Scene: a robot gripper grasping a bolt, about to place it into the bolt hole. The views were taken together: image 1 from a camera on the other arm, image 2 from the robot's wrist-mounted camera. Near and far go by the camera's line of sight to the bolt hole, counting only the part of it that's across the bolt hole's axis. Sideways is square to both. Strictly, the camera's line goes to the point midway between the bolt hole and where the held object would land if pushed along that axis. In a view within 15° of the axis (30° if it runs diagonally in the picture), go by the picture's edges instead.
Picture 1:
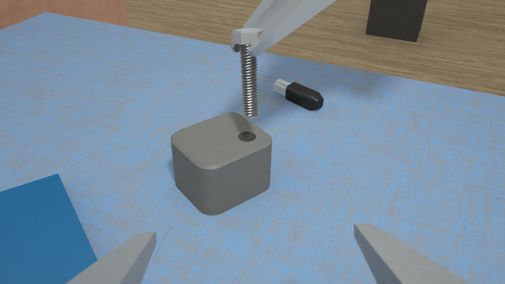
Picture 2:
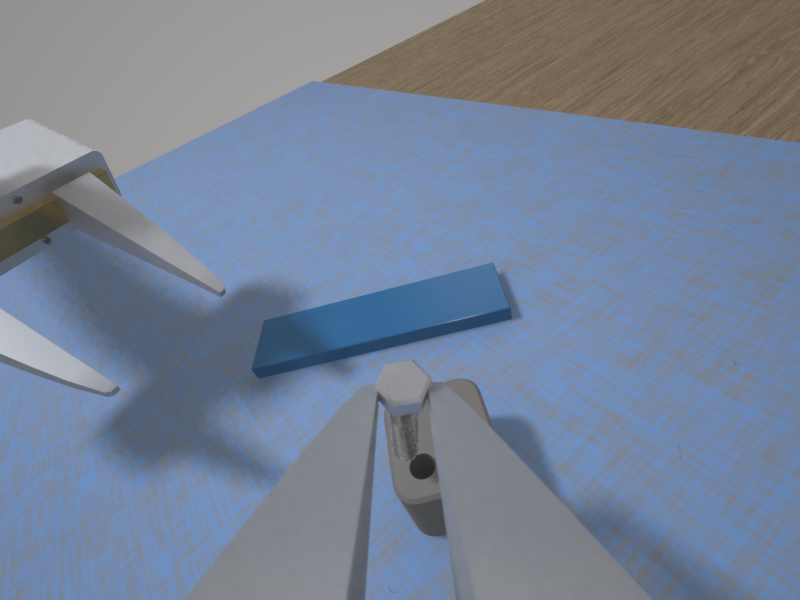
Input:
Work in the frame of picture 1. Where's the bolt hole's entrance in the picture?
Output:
[247, 136]
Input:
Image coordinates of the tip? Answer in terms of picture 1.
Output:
[250, 116]
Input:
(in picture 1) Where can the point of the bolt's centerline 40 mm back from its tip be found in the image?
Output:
[248, 47]
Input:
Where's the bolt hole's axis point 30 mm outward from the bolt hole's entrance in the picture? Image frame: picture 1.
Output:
[247, 93]
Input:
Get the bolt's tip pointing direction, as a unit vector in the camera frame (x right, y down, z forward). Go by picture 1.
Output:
[0.04, 0.94, 0.35]
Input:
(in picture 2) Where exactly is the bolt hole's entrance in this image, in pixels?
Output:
[422, 466]
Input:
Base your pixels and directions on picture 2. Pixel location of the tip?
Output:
[405, 450]
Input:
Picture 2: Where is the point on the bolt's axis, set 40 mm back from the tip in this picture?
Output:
[403, 396]
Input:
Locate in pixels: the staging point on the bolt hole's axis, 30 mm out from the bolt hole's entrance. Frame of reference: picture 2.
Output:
[403, 428]
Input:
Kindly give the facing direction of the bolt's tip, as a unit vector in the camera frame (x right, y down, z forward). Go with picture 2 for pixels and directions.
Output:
[0.02, 0.68, 0.73]
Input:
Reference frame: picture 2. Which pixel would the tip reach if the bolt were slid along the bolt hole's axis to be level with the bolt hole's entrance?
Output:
[415, 469]
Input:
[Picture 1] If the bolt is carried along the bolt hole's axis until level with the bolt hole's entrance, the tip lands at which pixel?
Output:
[250, 138]
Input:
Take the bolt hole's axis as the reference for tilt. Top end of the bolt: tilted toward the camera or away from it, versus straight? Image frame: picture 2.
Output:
Toward
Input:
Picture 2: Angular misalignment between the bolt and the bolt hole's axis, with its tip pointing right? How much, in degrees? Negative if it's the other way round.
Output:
-11
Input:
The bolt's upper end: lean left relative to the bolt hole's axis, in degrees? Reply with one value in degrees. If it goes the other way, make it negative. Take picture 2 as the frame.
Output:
-11
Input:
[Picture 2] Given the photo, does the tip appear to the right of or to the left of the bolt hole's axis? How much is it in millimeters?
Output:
left, 3.1 mm
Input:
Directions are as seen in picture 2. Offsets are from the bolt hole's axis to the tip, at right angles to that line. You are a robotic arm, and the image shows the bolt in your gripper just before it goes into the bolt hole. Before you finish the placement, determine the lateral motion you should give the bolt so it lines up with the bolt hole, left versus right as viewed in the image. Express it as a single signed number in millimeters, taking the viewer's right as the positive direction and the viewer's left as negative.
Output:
+3.1 mm
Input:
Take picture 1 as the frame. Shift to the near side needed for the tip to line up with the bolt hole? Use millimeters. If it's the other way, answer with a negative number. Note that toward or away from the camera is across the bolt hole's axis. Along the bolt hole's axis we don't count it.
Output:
-2.2
